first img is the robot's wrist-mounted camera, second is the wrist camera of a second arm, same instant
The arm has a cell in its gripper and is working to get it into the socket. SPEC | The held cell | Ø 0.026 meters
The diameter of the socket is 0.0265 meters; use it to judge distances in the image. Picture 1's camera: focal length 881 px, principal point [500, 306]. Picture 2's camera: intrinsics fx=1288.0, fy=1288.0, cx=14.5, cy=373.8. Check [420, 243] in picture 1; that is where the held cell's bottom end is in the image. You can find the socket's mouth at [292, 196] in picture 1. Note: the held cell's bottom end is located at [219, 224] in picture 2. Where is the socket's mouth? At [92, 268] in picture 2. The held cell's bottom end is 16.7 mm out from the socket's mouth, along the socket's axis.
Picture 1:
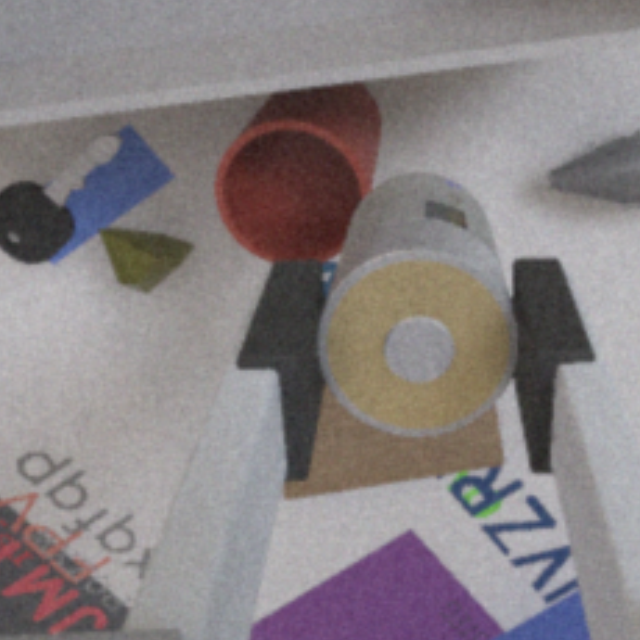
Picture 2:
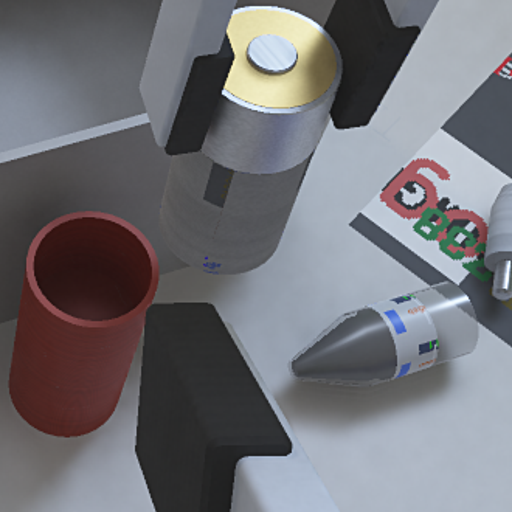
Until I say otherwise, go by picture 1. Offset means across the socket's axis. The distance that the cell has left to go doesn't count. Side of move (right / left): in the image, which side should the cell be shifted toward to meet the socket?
Left
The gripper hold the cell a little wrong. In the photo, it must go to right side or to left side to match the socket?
Left side
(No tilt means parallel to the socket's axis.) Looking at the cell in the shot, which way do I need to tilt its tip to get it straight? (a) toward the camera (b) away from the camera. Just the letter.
a
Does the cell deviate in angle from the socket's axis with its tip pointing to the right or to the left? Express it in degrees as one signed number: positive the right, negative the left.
+1
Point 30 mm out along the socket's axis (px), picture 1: [268, 250]
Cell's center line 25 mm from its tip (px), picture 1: [420, 286]
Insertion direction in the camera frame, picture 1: [-0.08, -0.41, 0.91]
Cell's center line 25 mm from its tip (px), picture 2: [243, 148]
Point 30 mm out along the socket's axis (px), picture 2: [111, 193]
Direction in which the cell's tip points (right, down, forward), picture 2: [-0.04, 0.49, 0.87]
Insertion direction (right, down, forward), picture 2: [-0.07, 0.43, 0.90]
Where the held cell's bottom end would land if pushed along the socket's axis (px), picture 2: [203, 264]
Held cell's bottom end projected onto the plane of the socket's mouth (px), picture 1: [420, 214]
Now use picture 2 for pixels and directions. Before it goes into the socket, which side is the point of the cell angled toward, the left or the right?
It's angled toward the right.
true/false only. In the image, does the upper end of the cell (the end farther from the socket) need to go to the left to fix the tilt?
false
